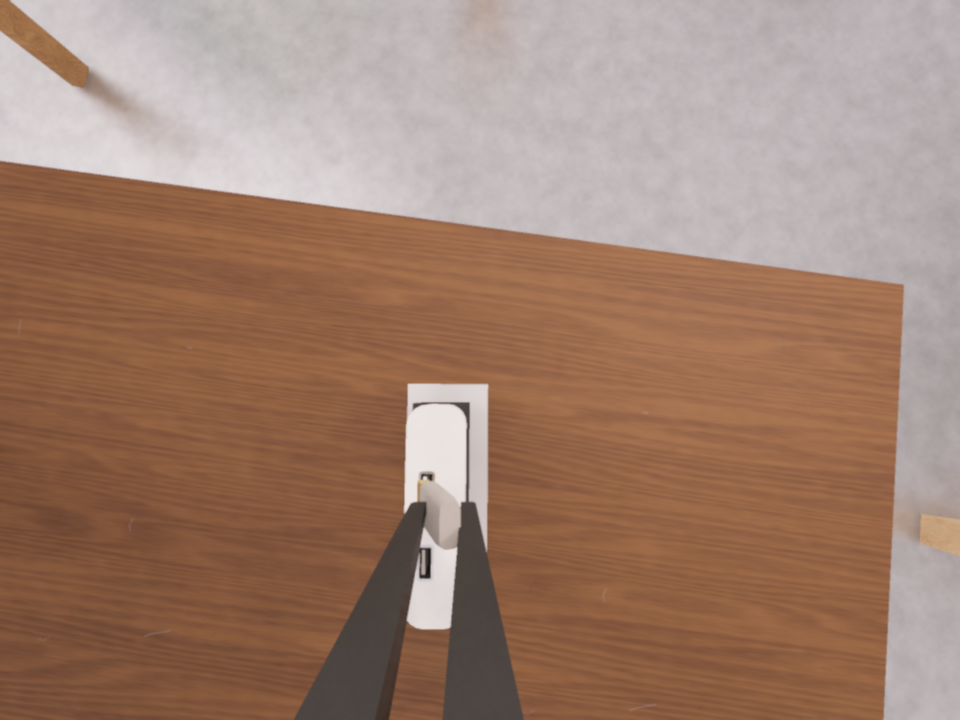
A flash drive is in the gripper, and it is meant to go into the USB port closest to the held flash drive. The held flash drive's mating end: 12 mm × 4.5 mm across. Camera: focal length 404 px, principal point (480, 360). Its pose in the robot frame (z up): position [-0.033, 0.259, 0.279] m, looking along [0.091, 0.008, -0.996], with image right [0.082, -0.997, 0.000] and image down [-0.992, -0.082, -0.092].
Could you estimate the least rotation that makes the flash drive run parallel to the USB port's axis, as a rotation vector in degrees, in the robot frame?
[-19, -2, 0]

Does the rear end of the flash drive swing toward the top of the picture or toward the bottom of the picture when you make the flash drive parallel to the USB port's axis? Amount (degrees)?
Down, 1°

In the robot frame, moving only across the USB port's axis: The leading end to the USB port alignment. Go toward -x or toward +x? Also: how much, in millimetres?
-x, 0.1 mm

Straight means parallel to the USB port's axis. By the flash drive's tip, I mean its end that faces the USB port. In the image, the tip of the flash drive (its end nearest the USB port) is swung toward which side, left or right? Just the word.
left

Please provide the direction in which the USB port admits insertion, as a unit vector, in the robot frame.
[0.00, 0.00, -1.00]
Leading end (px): (422, 495)
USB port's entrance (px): (426, 488)
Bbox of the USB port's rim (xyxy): [420, 473, 432, 504]
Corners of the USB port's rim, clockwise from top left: (421, 473), (432, 473), (432, 504), (420, 504)
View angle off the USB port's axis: 14°
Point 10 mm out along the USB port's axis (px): (423, 494)
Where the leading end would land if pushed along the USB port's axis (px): (426, 488)
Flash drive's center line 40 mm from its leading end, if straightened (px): (403, 528)
